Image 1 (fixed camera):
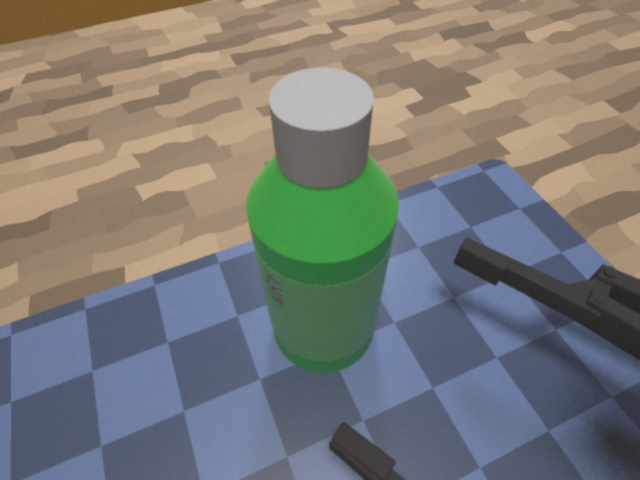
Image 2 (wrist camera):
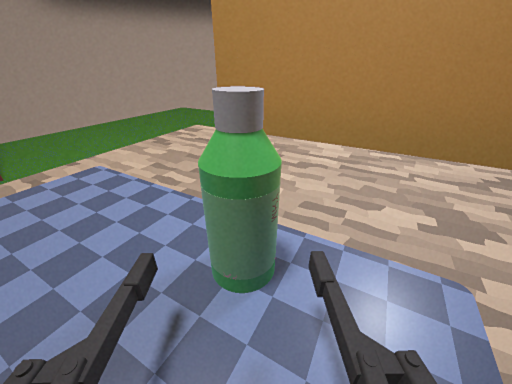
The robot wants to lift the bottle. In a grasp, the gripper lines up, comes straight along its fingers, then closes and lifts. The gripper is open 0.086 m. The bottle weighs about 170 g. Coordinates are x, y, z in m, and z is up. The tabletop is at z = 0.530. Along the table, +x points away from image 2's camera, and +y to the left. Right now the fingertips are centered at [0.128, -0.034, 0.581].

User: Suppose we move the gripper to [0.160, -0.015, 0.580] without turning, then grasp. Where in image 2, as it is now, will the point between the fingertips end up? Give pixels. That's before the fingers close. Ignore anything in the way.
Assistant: [208, 226]

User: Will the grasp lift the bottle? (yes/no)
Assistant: no

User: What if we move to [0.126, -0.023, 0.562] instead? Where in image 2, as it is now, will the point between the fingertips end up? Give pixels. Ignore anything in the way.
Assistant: [215, 286]

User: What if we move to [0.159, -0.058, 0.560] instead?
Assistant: [271, 248]
